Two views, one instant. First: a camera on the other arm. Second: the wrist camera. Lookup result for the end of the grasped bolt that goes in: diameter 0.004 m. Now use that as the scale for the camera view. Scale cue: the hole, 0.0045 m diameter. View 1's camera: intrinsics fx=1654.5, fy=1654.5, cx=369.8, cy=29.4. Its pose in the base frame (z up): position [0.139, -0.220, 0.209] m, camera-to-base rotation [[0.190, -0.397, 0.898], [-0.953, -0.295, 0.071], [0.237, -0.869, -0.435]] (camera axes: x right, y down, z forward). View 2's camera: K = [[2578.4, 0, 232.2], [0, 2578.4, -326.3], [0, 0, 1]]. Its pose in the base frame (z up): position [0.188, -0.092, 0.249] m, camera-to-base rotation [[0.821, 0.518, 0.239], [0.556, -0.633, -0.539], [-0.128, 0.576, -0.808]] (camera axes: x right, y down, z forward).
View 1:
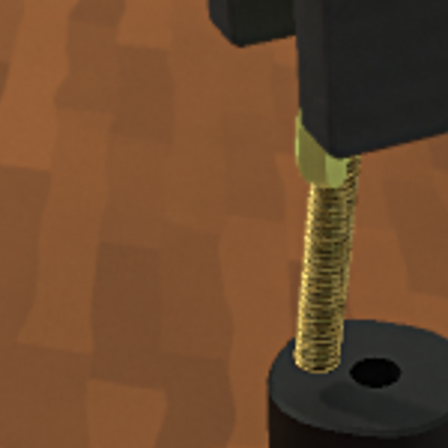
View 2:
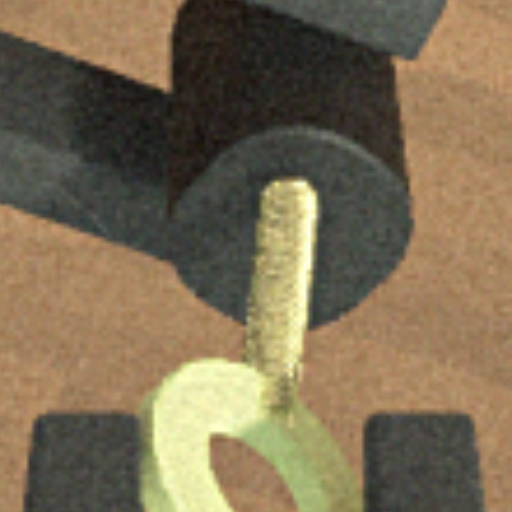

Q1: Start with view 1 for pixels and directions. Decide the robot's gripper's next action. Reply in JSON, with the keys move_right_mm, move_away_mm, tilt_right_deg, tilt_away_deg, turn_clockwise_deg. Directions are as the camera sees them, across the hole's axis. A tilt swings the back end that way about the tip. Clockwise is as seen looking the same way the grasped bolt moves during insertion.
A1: {"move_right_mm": 5.1, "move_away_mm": 2.0, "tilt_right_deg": -5, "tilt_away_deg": 4, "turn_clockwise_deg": 0}

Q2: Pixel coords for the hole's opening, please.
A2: (375, 372)

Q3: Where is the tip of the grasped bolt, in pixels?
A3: (316, 360)

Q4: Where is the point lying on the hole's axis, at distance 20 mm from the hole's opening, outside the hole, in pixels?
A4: (375, 173)

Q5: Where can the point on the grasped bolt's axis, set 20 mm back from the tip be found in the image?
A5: (336, 166)

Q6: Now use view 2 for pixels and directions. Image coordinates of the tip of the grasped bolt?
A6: (289, 199)

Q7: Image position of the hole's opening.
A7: (285, 239)

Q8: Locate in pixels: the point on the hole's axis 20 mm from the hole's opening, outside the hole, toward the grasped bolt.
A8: (294, 421)

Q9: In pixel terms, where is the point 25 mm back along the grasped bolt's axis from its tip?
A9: (261, 450)

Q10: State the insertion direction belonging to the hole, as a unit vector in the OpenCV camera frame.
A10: [-0.01, -0.41, 0.91]

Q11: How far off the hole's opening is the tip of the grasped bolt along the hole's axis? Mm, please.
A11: 2.8 mm

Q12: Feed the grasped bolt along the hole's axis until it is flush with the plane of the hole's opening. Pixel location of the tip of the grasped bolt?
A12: (288, 177)

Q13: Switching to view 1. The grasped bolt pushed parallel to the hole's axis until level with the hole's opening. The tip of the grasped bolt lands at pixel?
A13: (317, 387)

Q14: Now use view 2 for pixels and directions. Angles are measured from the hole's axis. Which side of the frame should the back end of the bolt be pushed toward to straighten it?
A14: Right

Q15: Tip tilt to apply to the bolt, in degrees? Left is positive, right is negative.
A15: +6.0°
